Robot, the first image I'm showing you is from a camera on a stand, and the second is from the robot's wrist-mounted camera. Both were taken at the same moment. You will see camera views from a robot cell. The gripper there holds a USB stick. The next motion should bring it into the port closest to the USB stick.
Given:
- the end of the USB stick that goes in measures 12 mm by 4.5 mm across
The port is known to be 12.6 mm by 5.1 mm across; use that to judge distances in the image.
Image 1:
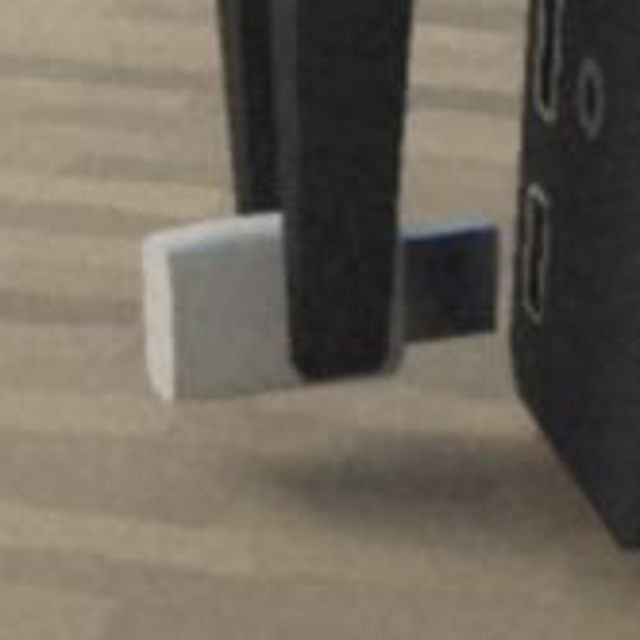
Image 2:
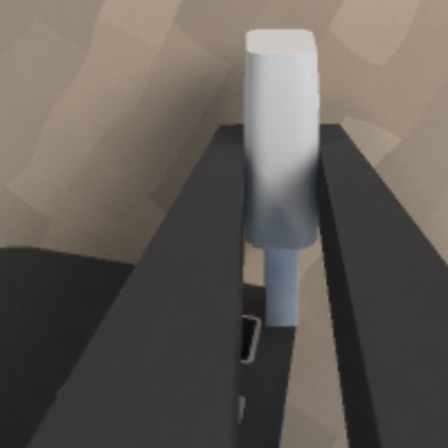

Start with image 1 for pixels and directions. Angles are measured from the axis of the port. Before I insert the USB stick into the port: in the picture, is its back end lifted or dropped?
Dropped
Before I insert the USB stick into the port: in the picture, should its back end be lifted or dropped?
Lifted
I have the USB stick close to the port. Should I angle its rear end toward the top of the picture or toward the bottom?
Top
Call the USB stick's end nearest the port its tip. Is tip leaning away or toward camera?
away
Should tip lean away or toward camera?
toward
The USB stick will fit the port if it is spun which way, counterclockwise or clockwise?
clockwise
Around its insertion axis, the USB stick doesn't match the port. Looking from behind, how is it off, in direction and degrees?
Counter-clockwise by 5.4°
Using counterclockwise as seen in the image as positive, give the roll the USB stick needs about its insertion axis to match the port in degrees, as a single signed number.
-5.4
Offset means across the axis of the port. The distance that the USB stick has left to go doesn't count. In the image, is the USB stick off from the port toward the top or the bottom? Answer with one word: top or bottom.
bottom
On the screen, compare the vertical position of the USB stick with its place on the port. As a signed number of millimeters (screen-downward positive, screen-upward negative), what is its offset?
+1.7 mm
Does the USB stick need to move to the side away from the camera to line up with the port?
No
